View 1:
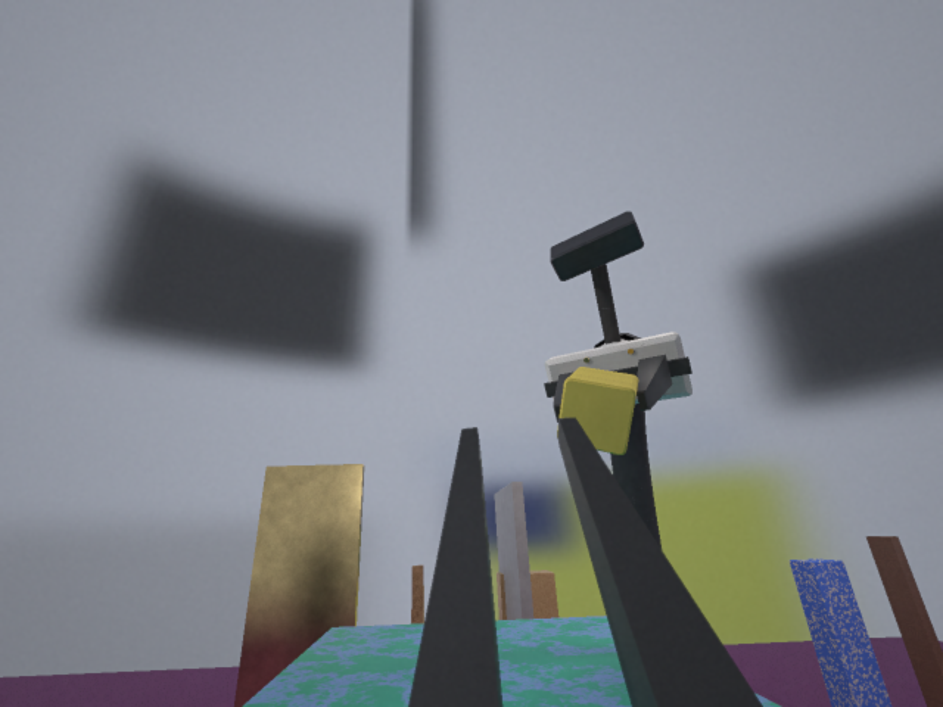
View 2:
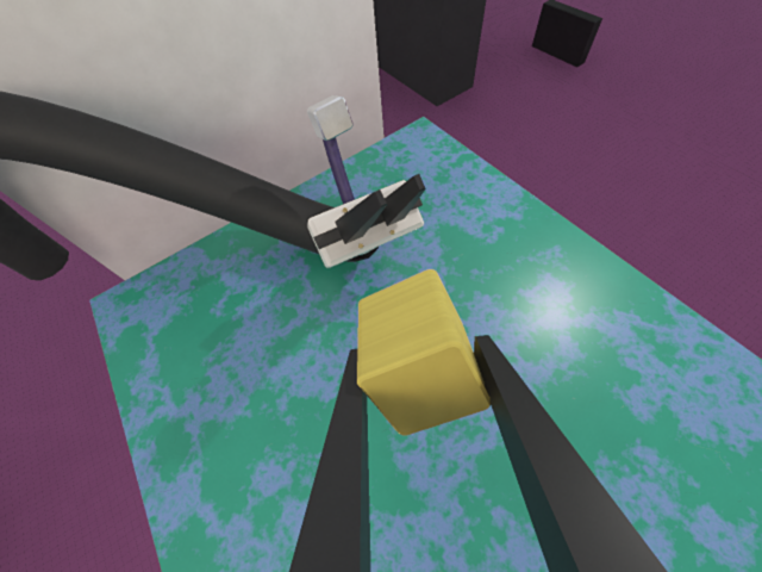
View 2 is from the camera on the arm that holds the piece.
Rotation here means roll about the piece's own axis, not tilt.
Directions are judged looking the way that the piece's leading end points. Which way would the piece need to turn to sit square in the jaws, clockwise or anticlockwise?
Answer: Clockwise

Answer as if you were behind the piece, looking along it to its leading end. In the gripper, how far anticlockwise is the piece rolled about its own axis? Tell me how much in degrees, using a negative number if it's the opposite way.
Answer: 21

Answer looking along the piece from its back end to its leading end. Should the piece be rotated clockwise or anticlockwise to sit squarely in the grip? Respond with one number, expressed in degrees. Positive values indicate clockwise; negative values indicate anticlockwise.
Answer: 21
